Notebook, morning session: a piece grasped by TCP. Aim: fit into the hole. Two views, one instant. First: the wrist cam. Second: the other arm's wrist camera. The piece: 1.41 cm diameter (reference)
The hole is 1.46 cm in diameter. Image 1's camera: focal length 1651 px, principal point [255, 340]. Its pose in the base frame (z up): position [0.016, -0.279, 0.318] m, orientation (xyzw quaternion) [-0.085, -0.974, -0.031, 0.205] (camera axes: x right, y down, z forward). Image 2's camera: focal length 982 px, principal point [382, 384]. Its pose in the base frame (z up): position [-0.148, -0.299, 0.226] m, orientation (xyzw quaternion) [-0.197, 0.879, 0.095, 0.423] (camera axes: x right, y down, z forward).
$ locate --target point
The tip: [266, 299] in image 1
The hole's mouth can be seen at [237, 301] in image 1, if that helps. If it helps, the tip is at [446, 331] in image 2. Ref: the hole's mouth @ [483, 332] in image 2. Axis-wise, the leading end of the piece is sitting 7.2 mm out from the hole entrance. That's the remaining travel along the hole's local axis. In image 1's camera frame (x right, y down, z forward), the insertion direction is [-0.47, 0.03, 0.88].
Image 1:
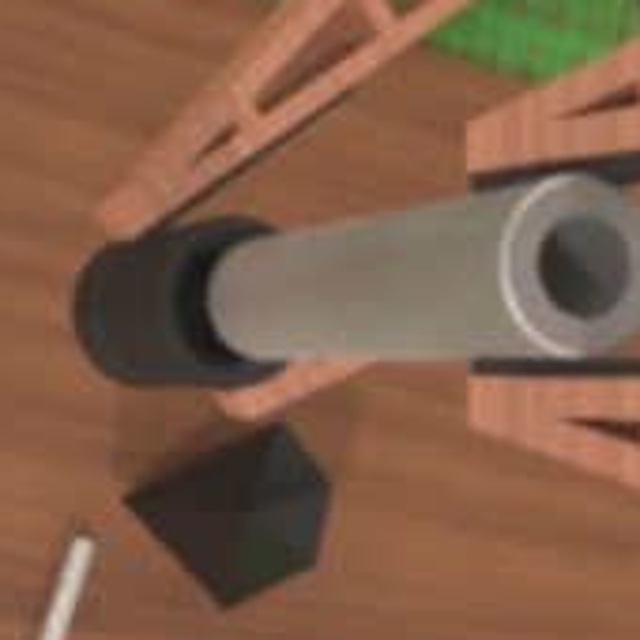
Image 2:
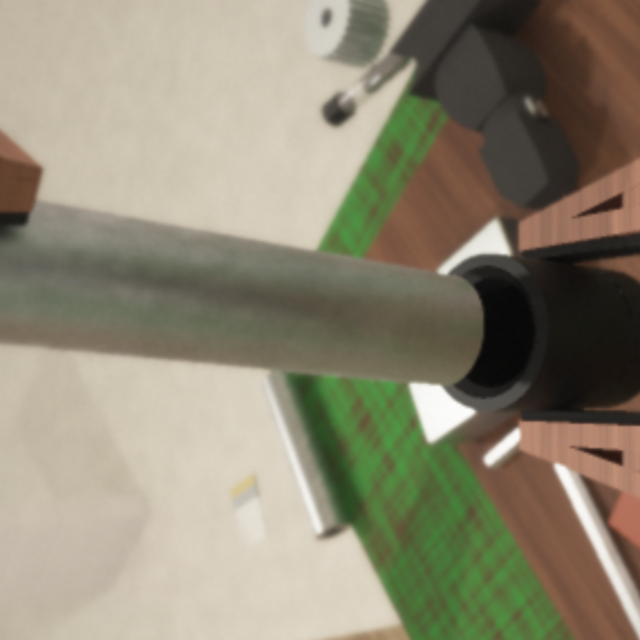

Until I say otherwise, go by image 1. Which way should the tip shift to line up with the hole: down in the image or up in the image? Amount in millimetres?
up, 0.1 mm
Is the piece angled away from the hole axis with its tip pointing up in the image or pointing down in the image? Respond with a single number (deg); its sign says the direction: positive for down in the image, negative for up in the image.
0
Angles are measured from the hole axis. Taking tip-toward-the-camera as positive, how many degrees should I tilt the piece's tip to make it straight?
9 degrees
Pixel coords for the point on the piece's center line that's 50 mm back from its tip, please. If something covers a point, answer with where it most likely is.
[459, 278]
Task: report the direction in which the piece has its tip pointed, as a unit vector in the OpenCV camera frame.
[-0.34, 0.01, 0.94]
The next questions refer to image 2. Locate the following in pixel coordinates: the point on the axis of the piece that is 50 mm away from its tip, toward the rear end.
[47, 276]
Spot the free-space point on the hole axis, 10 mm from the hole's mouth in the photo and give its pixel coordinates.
[430, 329]
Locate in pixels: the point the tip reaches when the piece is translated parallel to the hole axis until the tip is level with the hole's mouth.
[483, 333]
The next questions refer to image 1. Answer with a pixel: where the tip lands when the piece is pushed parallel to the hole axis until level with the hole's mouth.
[237, 302]
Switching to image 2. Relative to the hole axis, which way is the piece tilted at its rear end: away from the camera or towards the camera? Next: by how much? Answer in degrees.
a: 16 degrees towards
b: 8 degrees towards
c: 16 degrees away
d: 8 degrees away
d
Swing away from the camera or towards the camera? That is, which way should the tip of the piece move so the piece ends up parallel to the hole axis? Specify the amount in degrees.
away, 8 degrees
